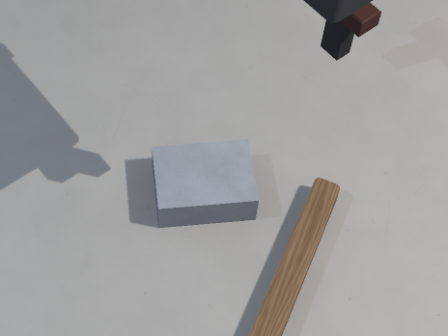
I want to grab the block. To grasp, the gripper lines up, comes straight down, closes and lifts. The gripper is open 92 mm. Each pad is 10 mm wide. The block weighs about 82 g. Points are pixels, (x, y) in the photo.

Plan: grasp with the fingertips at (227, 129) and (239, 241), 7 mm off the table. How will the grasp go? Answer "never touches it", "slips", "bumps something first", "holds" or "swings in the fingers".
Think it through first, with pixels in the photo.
Way in: clear.
The fingers overlap it by 19 mm from their tips.
Width at the pads: 50 mm
Once gripped, the pads press on it head-on.
Weight: about 82 g
Center of mass: (203, 183), 22 mm horizontally from the middle of where it's gripped
The pads can hold that.
Answer: holds
